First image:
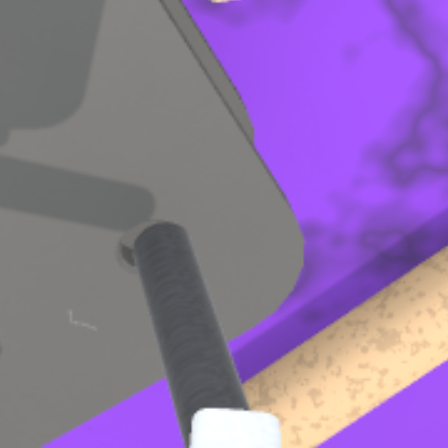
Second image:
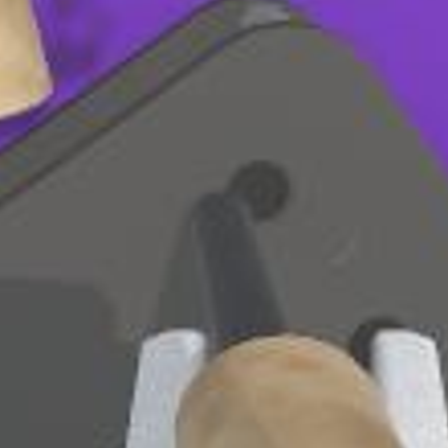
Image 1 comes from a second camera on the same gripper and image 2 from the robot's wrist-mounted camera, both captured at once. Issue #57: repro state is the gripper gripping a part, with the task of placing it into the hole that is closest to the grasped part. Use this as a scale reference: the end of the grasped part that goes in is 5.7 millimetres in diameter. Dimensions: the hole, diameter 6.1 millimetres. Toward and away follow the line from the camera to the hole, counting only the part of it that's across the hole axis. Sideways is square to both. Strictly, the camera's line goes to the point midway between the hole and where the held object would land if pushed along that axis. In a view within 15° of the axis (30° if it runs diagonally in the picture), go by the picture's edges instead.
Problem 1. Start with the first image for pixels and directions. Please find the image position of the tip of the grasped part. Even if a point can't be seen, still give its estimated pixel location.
[160, 243]
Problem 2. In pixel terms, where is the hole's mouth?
[150, 248]
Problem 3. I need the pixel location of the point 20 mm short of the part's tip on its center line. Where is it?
[205, 389]
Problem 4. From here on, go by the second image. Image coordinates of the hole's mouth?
[259, 194]
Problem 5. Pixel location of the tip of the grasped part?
[220, 217]
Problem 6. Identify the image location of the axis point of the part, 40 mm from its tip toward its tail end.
[272, 405]
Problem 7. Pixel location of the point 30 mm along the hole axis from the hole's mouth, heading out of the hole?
[327, 305]
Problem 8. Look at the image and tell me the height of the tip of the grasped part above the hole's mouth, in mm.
5 mm
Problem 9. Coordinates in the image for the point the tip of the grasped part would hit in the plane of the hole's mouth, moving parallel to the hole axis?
[212, 201]
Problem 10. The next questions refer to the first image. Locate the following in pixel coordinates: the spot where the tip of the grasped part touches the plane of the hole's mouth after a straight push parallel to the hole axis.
[151, 211]
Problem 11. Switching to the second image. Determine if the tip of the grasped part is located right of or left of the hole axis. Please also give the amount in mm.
Left, 4 mm
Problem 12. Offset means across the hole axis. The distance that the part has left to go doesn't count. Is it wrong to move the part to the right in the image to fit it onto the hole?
No
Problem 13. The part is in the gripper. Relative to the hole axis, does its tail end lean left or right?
Left
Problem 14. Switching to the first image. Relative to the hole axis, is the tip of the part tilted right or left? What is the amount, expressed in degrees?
Left, 0.8 degrees
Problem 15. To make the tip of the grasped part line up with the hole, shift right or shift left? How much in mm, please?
Left, 1 mm
